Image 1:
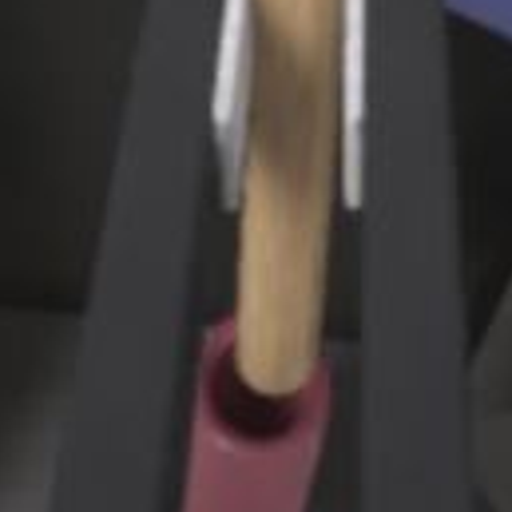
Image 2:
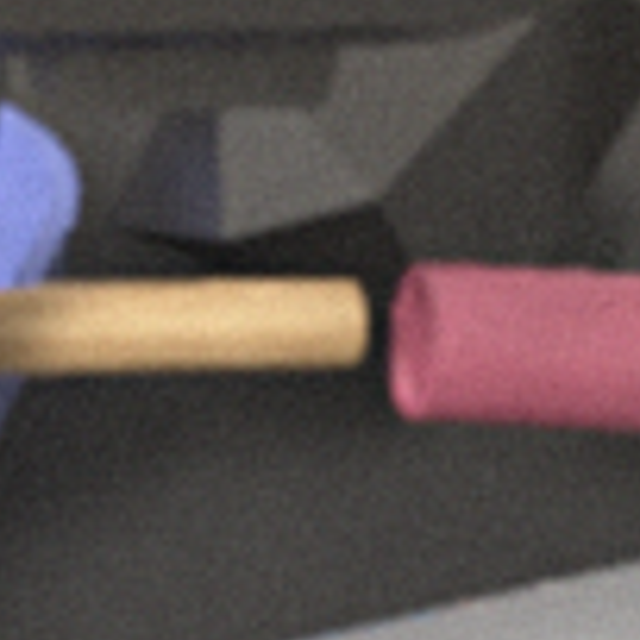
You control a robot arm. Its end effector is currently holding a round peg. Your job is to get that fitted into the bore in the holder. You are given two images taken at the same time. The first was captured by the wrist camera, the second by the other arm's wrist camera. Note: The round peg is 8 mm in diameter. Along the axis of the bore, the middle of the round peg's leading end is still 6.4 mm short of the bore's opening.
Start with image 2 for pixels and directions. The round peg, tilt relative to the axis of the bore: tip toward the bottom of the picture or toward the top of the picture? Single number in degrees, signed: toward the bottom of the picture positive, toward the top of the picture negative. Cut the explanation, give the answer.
-4.1
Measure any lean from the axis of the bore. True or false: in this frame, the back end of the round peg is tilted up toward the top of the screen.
False
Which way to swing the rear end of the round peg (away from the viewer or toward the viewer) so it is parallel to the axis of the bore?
Away
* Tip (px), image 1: (277, 352)
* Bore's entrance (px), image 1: (262, 378)
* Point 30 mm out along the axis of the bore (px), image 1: (308, 177)
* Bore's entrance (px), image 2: (412, 341)
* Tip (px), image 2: (349, 323)
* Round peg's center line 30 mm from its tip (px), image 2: (42, 329)
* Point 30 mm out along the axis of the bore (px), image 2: (103, 324)
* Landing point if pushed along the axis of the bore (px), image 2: (414, 326)
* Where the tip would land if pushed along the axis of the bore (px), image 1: (267, 392)
